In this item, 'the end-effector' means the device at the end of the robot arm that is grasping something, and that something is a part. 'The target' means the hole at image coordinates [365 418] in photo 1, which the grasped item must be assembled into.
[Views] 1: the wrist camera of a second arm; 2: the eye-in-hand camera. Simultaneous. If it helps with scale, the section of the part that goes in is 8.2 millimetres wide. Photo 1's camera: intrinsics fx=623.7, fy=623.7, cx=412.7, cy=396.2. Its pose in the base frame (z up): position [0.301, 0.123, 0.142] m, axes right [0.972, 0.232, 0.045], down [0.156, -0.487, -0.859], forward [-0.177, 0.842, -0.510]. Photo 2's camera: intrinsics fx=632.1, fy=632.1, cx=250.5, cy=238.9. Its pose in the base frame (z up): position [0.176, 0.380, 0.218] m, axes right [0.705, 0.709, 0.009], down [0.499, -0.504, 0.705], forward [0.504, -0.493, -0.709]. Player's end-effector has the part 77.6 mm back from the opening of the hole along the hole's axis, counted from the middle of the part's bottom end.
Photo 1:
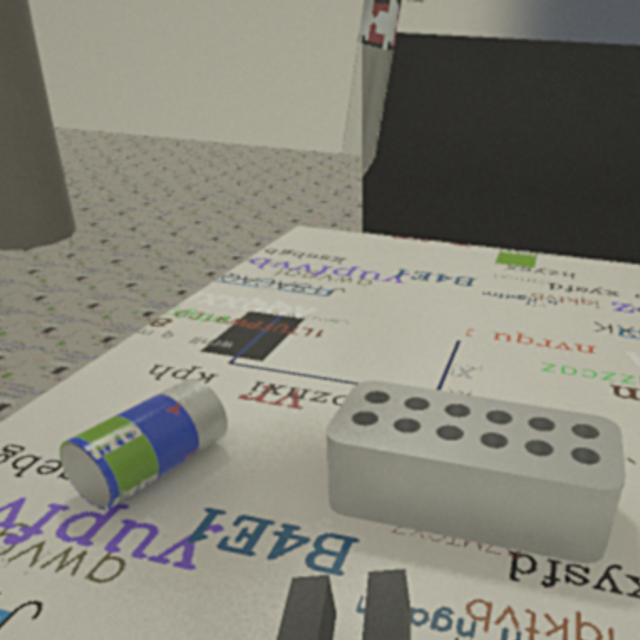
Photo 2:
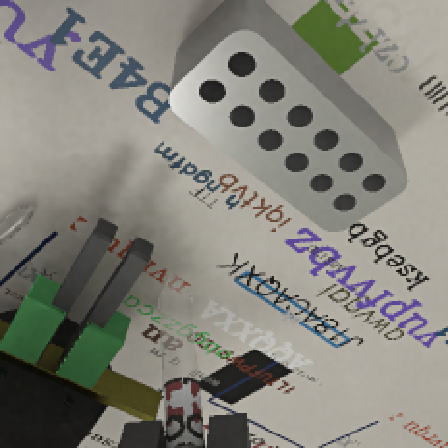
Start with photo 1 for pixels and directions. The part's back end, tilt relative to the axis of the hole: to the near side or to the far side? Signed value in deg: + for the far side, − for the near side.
-3
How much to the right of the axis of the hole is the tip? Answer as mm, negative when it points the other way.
-3.5
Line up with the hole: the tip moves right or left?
right
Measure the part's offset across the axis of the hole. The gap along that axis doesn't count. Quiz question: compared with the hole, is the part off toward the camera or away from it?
Toward it
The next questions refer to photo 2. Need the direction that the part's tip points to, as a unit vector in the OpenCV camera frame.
[-0.13, -0.78, 0.61]
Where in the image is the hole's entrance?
x=212, y=91
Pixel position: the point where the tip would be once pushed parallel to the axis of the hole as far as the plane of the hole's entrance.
x=191, y=109
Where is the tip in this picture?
x=173, y=275
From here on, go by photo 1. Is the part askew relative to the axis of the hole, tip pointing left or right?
left
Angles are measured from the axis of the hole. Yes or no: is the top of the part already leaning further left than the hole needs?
no
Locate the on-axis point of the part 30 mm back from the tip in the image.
x=374, y=52
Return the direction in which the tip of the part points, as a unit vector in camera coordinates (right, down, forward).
[-0.21, 0.82, 0.53]
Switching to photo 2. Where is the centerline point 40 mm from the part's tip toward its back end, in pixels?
x=183, y=421
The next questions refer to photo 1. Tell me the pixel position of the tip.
x=353, y=183
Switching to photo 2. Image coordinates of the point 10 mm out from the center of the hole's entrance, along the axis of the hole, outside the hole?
x=211, y=108
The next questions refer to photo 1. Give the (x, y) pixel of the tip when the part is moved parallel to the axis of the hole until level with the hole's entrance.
x=354, y=434
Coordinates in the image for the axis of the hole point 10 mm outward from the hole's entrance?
x=365, y=392
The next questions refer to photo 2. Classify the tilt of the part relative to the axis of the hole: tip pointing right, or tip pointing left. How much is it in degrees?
left, 8°
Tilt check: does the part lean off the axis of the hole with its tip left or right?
left
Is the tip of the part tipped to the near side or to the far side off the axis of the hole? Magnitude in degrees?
near side, 6°
